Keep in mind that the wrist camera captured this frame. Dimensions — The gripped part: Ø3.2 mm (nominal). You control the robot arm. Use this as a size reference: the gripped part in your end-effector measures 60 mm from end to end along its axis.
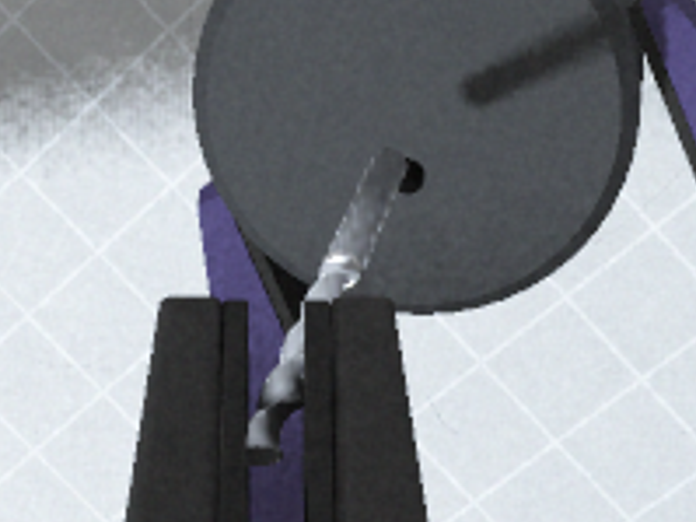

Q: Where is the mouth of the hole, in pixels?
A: (407, 176)

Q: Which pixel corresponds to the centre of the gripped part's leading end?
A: (389, 164)

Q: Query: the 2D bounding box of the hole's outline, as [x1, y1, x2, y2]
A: [388, 158, 425, 193]

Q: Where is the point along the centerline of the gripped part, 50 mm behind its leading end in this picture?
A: (285, 393)

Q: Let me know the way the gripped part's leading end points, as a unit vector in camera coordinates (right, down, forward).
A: [0.19, -0.39, 0.90]

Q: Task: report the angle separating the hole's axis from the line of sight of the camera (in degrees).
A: 19.6°

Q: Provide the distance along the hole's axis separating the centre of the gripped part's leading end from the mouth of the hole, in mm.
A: 12 mm

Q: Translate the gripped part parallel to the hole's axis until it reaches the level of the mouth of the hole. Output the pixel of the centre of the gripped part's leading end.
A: (405, 124)

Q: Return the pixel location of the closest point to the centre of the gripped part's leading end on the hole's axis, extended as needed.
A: (391, 217)

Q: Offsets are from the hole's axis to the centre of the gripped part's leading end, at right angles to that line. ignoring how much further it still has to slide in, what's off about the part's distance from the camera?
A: it's too close

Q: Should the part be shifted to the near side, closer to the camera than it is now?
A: No

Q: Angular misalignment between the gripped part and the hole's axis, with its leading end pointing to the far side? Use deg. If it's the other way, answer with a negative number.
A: -0.3
